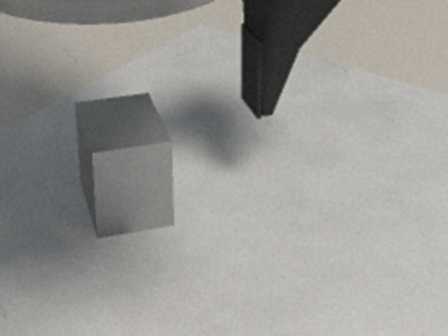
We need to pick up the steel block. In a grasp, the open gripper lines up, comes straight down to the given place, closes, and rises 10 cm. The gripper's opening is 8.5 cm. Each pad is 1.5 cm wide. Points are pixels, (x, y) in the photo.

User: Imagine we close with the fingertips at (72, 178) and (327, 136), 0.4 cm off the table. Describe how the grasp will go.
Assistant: It slips out of the fingers as they lift.
